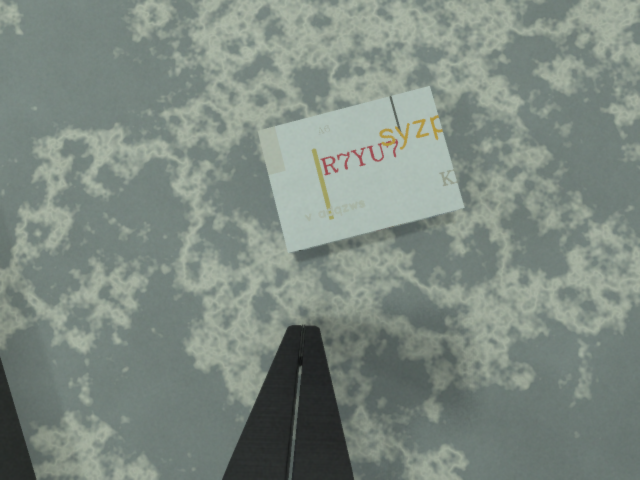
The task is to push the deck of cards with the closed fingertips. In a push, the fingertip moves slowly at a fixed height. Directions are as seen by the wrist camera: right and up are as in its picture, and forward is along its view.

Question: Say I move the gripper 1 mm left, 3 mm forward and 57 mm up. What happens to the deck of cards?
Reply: It slides, and turns clockwise by about 20° (seen from above).
